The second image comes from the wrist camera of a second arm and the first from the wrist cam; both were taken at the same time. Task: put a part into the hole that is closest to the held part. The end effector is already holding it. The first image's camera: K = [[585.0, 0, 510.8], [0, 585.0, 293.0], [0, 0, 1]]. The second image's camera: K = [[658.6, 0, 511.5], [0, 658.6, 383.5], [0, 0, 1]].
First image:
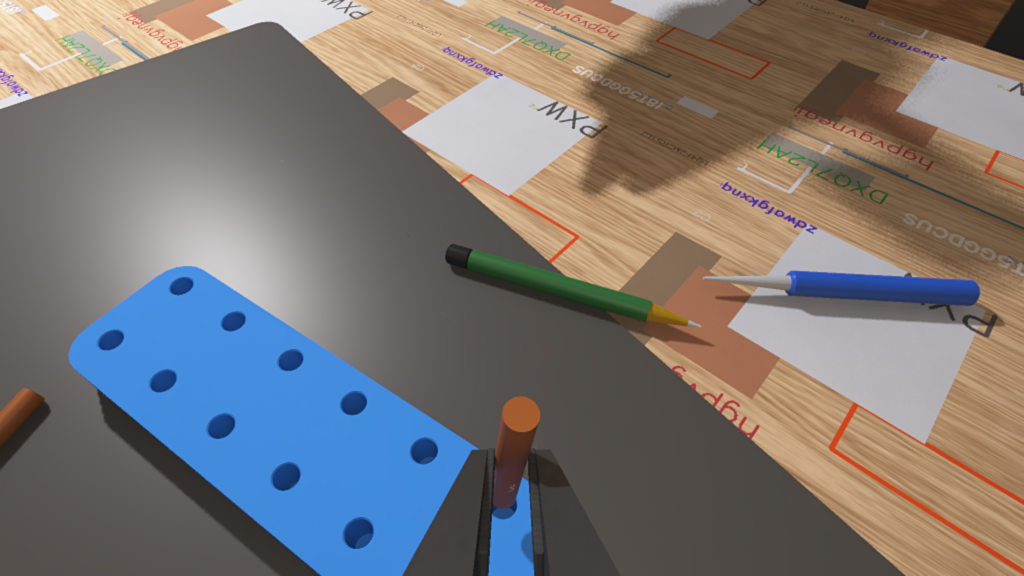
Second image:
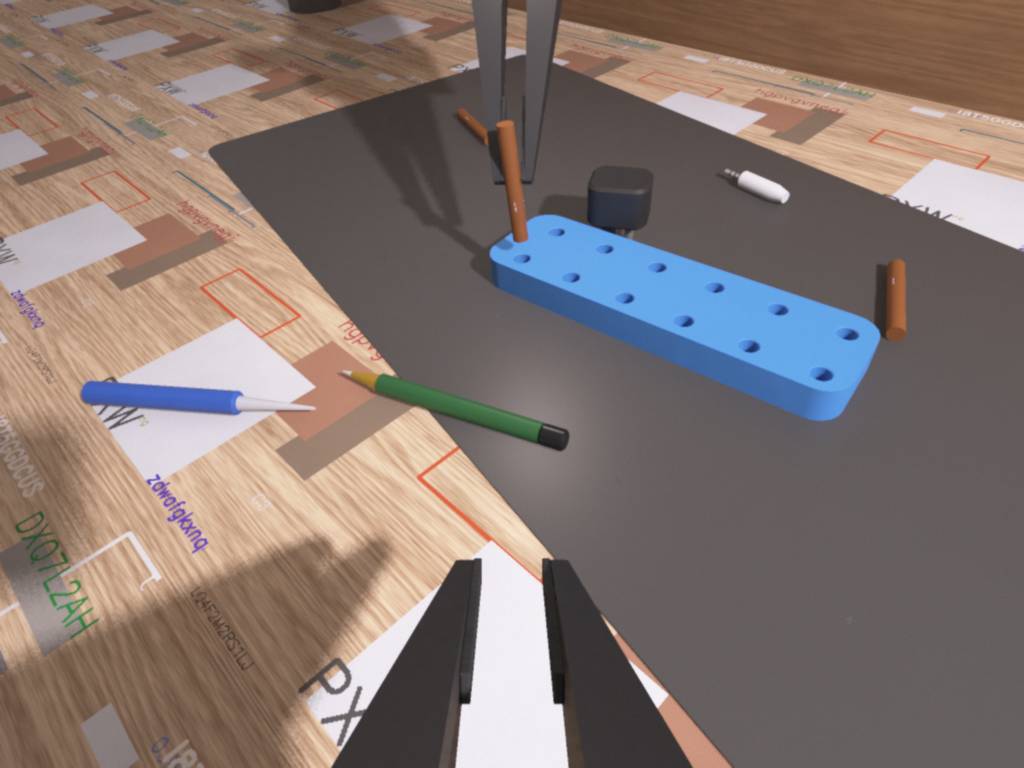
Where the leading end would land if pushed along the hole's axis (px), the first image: (503, 507)

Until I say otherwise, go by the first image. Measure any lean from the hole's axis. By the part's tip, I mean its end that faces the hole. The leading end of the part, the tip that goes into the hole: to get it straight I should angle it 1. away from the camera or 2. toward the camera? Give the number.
2

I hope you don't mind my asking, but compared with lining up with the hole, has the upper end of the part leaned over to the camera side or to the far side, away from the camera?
Camera side
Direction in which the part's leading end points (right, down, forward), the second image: [0.13, 0.76, 0.64]
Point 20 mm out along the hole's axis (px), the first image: (502, 479)

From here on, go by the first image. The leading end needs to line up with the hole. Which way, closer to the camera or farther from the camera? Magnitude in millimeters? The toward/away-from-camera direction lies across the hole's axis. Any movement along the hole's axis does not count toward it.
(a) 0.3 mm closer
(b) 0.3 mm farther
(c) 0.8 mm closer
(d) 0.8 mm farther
d

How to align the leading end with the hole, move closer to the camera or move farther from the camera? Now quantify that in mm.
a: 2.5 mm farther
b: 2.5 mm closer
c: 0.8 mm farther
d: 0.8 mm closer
c
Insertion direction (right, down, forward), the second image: [0.06, 0.72, 0.69]
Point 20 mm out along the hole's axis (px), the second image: (519, 222)
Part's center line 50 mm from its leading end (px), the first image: (518, 425)
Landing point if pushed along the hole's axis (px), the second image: (521, 257)
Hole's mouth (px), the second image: (521, 258)
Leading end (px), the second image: (520, 238)

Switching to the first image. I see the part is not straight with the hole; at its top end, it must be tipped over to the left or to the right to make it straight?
It must be tipped to the left.

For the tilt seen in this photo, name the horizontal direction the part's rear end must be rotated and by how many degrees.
Left, 4°
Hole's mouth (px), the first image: (503, 504)

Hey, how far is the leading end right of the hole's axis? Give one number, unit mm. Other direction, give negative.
0.0
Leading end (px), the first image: (502, 494)

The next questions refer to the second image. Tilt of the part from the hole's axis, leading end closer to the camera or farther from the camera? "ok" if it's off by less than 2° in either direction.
Closer

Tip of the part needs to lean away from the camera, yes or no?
Yes
